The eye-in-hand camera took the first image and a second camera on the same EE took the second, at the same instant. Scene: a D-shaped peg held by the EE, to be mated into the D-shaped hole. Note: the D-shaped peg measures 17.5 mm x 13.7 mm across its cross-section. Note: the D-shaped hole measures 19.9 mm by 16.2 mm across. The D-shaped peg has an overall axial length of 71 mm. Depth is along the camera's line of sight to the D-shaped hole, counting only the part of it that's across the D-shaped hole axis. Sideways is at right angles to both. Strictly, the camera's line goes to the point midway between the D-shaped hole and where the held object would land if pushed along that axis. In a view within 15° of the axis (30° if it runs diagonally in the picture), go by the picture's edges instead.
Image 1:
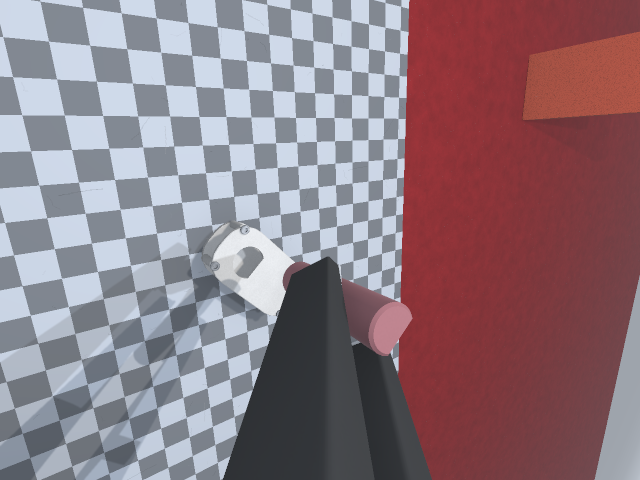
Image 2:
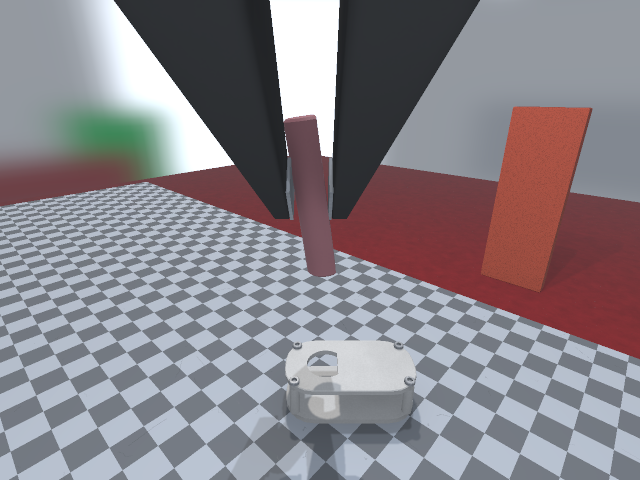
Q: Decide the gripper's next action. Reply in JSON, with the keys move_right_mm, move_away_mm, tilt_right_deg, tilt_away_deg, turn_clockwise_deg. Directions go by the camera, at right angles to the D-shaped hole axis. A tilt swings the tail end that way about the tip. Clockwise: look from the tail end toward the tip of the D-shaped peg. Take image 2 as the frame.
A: {"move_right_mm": 0.5, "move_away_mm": -6.6, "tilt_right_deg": 8, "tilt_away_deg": 0, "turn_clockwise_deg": 0}
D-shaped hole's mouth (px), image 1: [248, 262]
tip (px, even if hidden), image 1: [298, 278]
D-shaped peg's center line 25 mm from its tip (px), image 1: [323, 292]
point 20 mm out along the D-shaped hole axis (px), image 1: [262, 271]
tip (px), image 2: [325, 269]
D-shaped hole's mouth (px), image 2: [325, 363]
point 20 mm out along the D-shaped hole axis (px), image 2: [326, 331]
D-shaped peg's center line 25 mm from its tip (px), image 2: [318, 221]
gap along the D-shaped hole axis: 52 mm
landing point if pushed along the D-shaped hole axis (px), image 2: [324, 354]
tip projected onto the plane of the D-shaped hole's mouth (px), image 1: [255, 253]
